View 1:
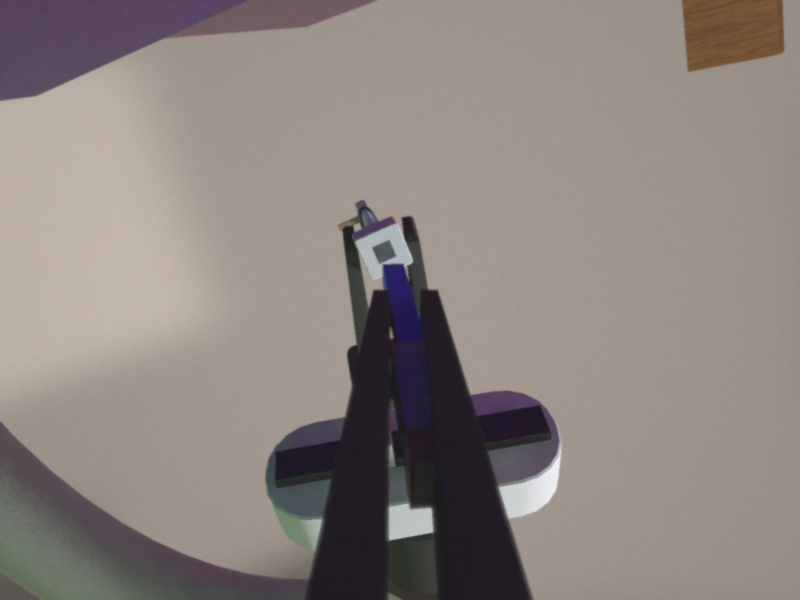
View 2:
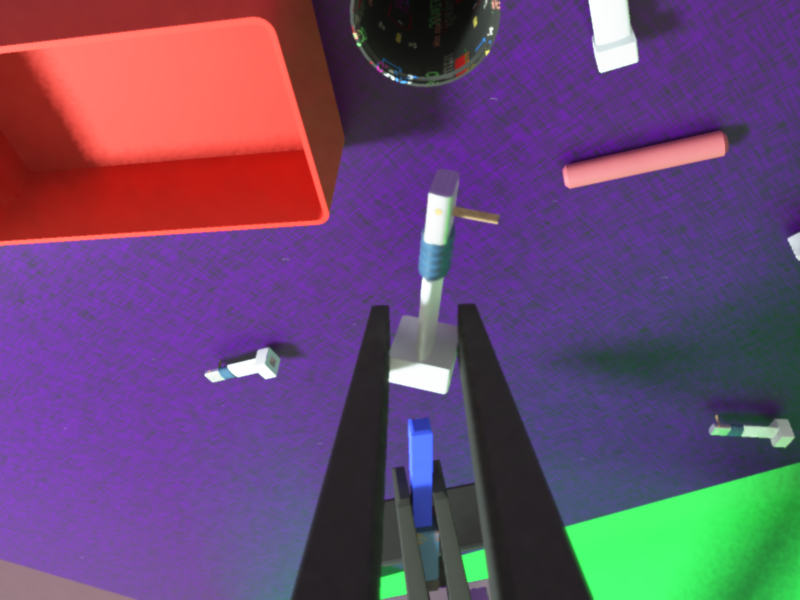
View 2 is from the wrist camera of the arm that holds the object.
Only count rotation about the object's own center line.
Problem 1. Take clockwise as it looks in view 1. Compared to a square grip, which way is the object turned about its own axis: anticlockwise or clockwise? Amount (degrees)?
Anticlockwise, 13.7 degrees
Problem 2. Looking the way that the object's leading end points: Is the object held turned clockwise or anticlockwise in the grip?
Clockwise
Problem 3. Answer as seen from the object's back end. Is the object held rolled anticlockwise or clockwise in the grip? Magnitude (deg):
Clockwise, 13.7 degrees
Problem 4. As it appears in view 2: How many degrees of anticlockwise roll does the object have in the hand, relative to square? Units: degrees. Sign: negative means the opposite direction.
-13.7
